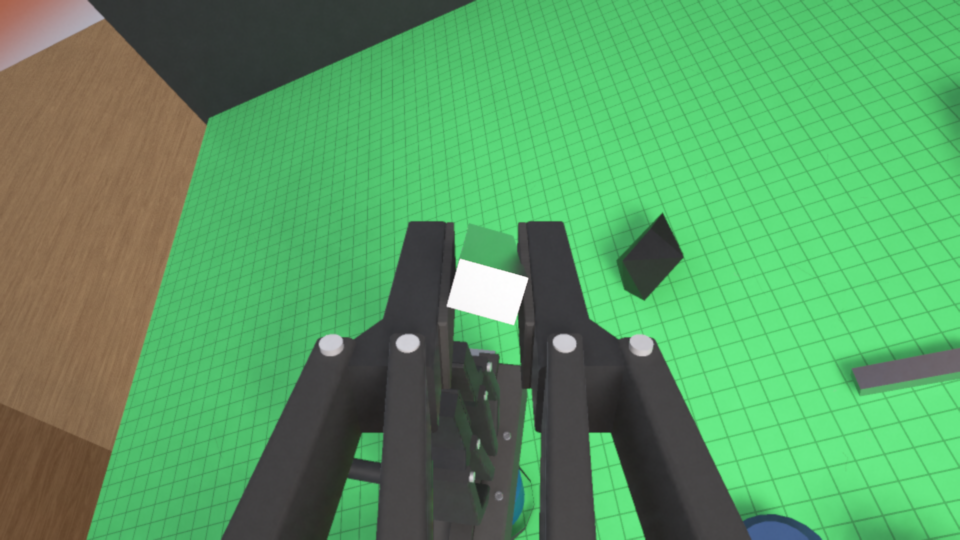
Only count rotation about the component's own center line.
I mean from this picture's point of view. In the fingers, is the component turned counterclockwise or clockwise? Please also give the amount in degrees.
16° clockwise
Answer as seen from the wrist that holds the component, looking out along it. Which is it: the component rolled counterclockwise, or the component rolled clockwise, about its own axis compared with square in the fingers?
clockwise
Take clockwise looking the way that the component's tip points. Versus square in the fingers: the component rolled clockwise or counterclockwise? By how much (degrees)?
16° clockwise
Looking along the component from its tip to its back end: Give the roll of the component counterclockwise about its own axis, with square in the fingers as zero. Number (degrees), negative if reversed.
16
